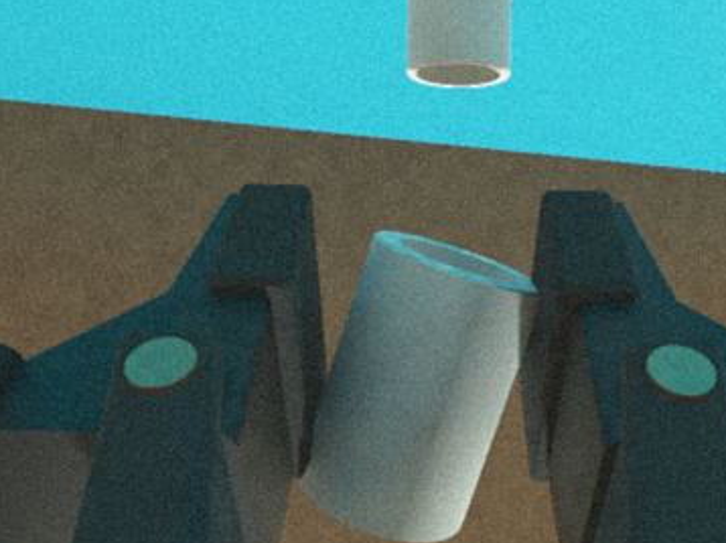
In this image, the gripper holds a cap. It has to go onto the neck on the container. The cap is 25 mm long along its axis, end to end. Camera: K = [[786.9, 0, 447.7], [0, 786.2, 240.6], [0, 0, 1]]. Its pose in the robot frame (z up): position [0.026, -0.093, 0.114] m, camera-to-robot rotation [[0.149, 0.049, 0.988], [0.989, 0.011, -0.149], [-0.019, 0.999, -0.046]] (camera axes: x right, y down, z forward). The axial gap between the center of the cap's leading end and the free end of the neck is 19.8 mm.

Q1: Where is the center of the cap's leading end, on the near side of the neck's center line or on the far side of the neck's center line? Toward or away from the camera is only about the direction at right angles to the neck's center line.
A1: Near side
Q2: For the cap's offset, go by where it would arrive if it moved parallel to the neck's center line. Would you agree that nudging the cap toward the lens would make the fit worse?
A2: Yes
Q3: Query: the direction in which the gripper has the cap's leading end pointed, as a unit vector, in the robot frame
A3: [-0.11, 0.32, -0.94]
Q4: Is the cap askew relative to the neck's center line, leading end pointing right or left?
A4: Right
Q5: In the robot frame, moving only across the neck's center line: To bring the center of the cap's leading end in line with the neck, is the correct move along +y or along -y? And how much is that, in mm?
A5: -y, 1.3 mm
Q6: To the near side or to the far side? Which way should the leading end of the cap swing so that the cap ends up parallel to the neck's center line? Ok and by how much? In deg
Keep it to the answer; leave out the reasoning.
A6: Far side, 9°
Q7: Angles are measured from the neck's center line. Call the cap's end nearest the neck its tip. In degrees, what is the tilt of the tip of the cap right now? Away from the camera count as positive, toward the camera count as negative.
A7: -9°
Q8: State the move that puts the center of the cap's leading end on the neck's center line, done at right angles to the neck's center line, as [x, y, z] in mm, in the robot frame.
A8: [4.9, -1.3, 0.0]
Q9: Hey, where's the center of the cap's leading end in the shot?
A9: (460, 259)
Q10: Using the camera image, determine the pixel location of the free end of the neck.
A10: (458, 75)
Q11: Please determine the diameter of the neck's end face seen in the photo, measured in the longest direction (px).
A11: 104 px
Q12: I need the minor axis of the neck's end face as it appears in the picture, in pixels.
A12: 27 px
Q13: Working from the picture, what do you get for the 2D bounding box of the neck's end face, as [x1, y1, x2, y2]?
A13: [406, 61, 510, 87]
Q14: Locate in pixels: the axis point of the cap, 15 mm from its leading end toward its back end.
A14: (412, 398)
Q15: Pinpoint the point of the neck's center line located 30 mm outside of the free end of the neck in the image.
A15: (453, 358)
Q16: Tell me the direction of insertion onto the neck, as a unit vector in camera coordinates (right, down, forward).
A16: [0.02, -1.00, 0.05]
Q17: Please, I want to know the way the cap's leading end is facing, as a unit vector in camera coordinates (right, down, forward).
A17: [0.32, -0.94, -0.11]
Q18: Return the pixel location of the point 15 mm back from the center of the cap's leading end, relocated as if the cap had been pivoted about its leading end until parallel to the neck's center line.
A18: (457, 412)
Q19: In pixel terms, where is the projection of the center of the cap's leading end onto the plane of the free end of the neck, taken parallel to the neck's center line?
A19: (464, 62)
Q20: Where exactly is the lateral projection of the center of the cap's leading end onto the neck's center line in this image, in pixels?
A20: (454, 260)
